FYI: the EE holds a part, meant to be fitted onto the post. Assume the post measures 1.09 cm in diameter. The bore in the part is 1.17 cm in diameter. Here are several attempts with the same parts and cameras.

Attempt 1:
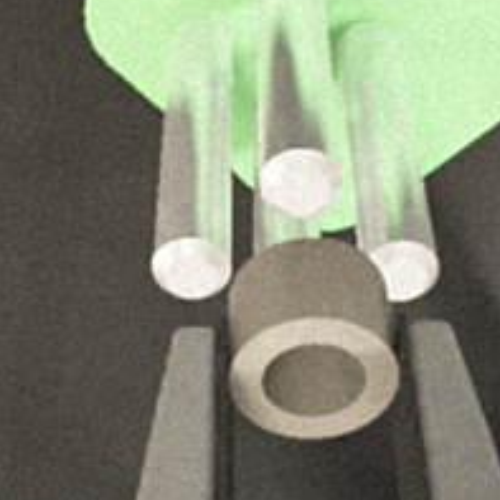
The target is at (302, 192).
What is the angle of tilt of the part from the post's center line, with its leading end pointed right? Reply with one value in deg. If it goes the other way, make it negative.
0
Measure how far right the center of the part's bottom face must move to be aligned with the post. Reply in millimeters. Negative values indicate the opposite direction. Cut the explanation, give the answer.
0.0

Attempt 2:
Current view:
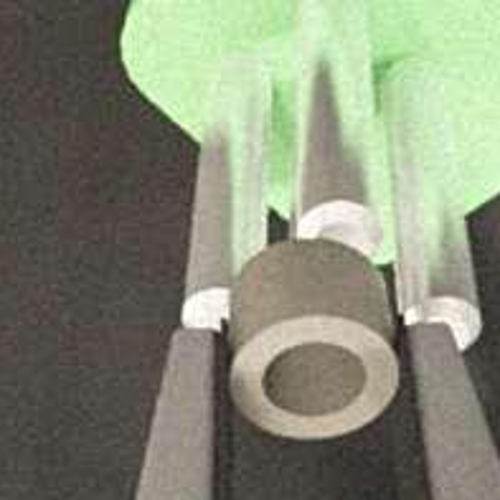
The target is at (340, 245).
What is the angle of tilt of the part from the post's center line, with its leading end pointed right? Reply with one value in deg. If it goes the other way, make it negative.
-3
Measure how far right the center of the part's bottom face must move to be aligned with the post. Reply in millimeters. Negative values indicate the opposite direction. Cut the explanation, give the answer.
4.2

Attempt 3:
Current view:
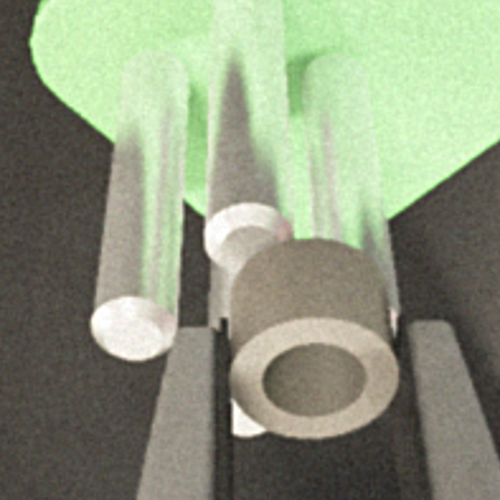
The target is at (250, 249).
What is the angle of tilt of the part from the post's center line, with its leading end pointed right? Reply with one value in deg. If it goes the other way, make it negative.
0
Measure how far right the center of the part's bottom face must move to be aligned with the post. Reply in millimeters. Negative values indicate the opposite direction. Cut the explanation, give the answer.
-6.7

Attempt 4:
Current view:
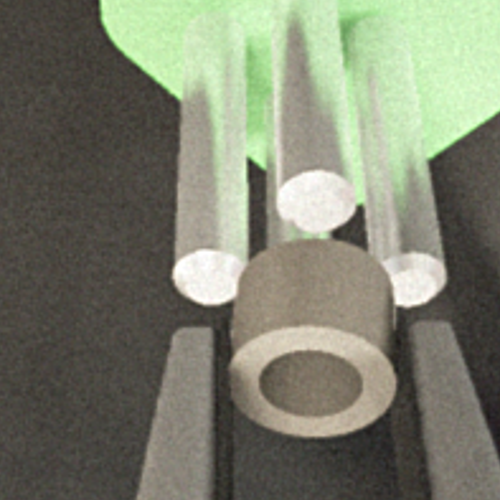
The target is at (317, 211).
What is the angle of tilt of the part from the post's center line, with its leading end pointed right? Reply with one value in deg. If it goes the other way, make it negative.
5
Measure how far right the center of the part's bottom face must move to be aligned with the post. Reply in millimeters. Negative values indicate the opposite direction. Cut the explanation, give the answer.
1.0
